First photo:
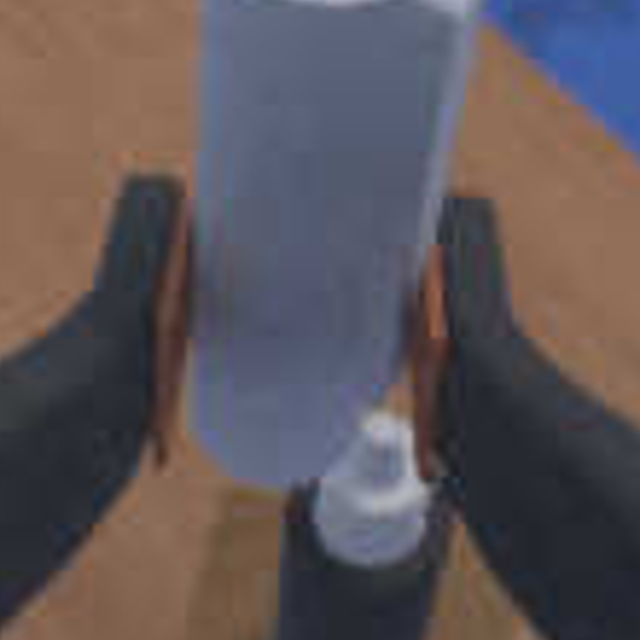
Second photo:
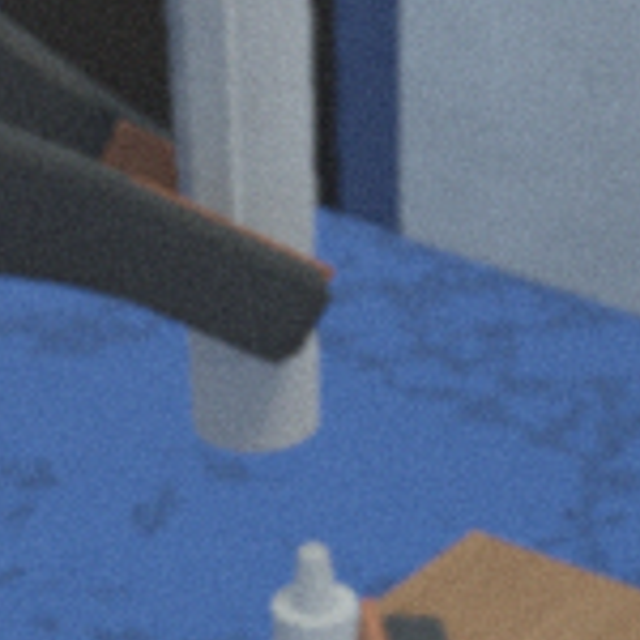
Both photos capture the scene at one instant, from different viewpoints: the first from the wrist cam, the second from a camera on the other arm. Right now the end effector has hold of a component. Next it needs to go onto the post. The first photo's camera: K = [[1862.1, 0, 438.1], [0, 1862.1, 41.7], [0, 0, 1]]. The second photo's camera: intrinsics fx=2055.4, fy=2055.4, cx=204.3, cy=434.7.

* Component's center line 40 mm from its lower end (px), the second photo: x=240, y=63
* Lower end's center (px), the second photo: x=255, y=423
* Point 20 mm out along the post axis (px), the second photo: x=307, y=383
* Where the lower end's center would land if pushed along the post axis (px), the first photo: x=272, y=473
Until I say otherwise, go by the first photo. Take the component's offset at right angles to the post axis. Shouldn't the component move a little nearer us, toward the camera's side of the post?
No
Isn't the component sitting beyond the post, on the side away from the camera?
No
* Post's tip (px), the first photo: x=384, y=429
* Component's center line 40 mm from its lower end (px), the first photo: x=309, y=95
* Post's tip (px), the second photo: x=313, y=551
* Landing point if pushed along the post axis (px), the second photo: x=260, y=513
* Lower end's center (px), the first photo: x=277, y=408
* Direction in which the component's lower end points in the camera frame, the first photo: [-0.12, 0.63, 0.77]
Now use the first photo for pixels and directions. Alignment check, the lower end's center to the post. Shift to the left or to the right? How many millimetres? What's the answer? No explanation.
Right, 9 mm
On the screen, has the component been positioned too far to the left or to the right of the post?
It has been positioned too far to the left.
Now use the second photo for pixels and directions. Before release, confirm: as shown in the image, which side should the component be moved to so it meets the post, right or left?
Right
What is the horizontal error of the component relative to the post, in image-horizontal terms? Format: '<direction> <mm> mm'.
left 6 mm
